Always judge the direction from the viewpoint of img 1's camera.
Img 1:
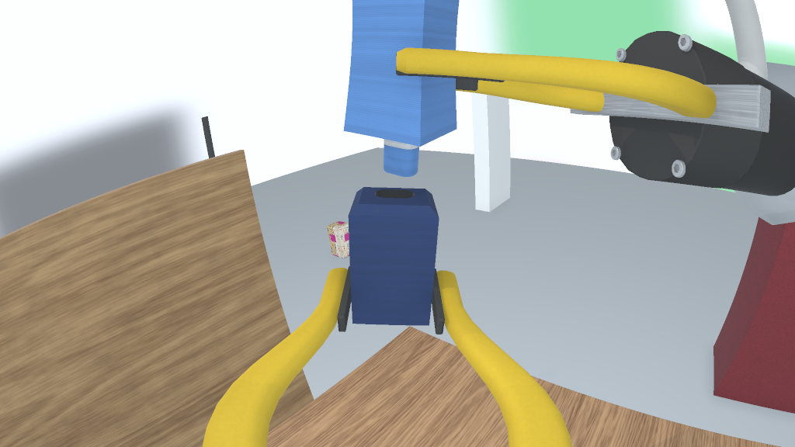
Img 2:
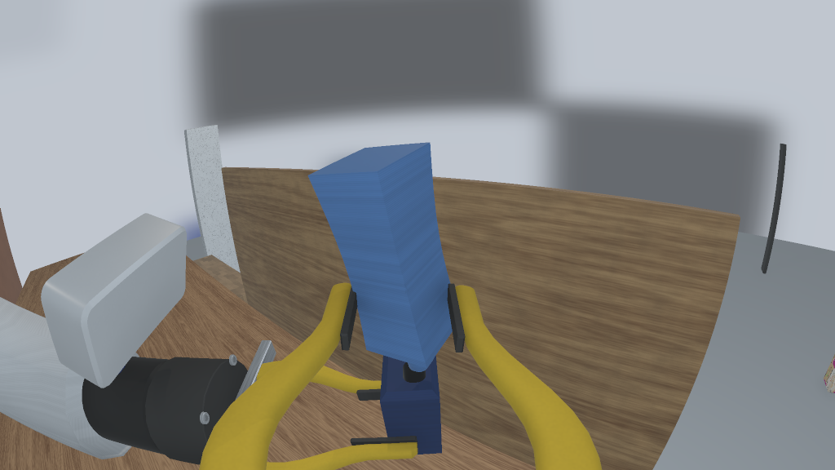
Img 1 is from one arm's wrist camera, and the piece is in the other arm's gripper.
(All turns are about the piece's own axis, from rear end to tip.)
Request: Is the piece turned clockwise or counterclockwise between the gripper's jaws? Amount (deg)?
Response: 32° clockwise
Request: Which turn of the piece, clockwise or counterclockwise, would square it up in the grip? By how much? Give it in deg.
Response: 32° counterclockwise
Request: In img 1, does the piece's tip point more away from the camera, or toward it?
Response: away
